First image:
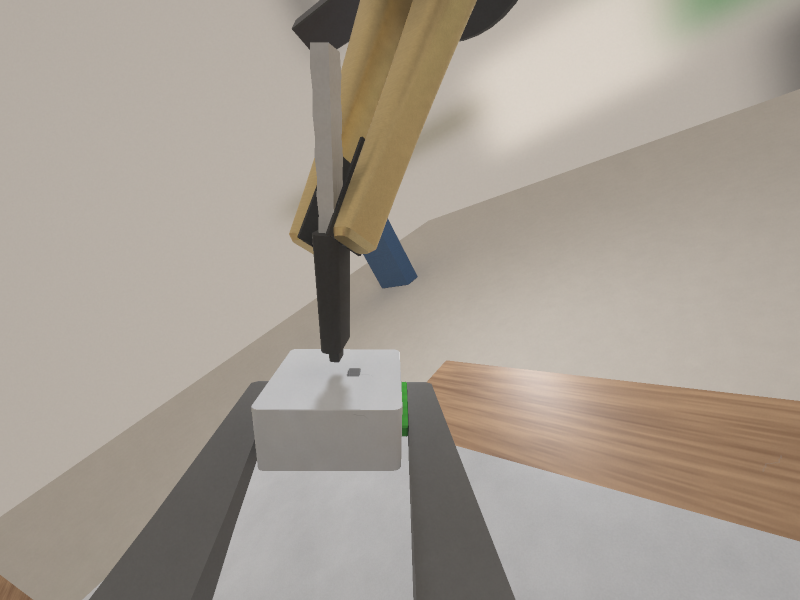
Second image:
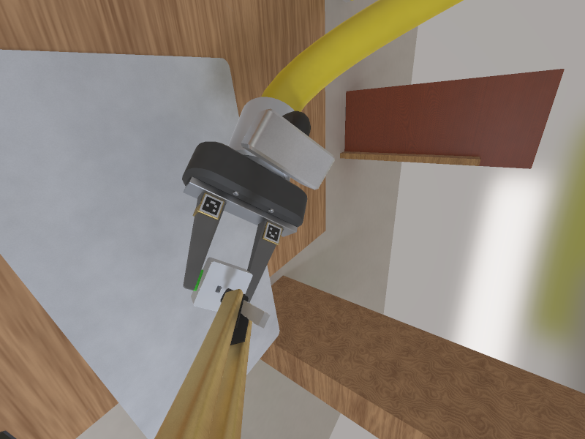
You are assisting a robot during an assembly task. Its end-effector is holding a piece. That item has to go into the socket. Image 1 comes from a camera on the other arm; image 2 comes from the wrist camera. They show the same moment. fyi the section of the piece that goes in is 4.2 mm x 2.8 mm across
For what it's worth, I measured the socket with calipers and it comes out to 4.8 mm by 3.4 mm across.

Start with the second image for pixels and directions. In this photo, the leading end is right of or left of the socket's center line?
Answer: right

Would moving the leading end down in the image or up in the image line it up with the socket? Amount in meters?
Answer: 0.004 m up

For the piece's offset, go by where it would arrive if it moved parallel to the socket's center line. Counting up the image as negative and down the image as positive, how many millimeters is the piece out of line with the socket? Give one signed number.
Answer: +4 mm

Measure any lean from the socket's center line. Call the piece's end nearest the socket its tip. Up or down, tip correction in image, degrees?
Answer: Up 8°

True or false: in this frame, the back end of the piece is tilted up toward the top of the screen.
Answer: True

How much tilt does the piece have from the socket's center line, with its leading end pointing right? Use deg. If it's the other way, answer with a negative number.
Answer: -2

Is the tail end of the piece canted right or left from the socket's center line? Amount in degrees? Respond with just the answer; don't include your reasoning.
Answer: 2° right

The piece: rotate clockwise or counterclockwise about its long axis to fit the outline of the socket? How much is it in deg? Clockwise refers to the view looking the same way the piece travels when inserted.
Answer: Hard to tell from this view: somewhere between 15° clockwise and 14° counterclockwise. A closer look or another angle would help.

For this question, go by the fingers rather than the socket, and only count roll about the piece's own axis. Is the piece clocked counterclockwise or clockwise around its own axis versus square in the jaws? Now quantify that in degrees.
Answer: Hard to tell from this view: probably between 12° counterclockwise and 41° counterclockwise. I'd look again from closer, or from another side.

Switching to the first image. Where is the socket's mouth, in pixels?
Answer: (353, 372)

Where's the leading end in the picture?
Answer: (336, 358)

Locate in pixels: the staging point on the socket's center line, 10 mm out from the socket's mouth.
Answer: (353, 337)

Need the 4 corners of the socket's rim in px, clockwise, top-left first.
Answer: (348, 368), (361, 368), (359, 376), (346, 376)

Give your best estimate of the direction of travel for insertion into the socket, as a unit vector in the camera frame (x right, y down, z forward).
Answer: [-0.02, 0.96, 0.26]

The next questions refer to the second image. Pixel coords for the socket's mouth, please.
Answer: (218, 289)

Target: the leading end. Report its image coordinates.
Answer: (224, 294)

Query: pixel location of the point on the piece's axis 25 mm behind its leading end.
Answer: (235, 301)

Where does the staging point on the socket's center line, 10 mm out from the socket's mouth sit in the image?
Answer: (221, 293)

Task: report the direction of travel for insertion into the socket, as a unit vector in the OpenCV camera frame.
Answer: [-0.48, -0.06, 0.88]

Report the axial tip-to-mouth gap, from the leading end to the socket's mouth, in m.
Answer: 0.003

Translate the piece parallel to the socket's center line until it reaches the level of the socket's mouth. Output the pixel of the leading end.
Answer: (223, 293)

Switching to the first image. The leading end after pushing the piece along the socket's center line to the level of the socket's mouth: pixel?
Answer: (336, 368)
